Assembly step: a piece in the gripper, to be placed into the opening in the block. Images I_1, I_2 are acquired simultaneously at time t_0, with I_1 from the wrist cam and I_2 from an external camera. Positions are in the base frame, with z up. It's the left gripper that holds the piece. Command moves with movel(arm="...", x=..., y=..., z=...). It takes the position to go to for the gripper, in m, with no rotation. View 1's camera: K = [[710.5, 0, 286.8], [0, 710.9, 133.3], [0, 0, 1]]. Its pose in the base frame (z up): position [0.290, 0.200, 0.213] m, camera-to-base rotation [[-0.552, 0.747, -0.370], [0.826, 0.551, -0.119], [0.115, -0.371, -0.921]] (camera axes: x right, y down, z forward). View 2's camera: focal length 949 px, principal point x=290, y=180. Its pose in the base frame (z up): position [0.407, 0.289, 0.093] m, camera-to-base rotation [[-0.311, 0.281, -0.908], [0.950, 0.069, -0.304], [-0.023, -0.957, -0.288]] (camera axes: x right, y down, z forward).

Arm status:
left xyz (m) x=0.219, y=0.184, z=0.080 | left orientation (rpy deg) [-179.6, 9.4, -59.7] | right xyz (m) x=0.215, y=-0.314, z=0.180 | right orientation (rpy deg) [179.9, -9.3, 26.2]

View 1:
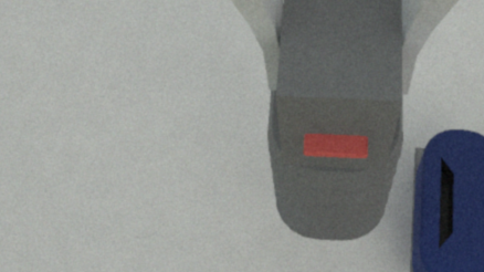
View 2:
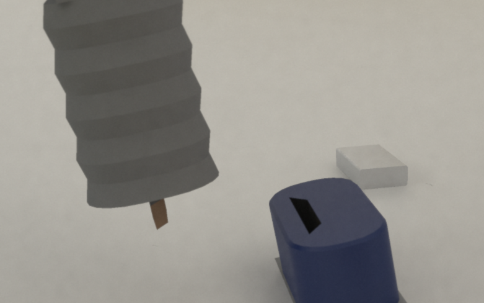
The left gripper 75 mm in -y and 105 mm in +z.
movel(arm="left", x=0.219, y=0.109, z=0.185)

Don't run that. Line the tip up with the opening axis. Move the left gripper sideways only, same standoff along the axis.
movel(arm="left", x=0.206, y=0.215, z=0.086)
